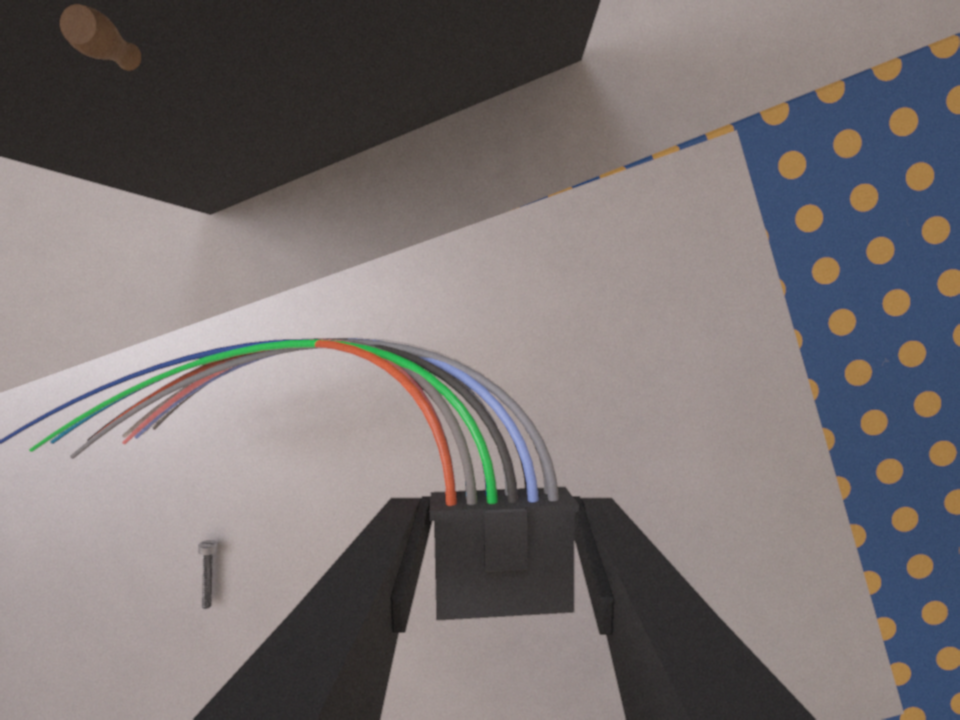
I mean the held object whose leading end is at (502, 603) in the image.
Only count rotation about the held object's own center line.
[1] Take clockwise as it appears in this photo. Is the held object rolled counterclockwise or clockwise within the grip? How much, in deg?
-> counterclockwise, 6°

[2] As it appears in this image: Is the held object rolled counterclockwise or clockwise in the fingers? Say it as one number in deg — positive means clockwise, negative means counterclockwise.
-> -6

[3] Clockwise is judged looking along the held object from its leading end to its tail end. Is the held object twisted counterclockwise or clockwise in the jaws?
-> clockwise

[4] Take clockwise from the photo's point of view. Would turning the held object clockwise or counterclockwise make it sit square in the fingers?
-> clockwise
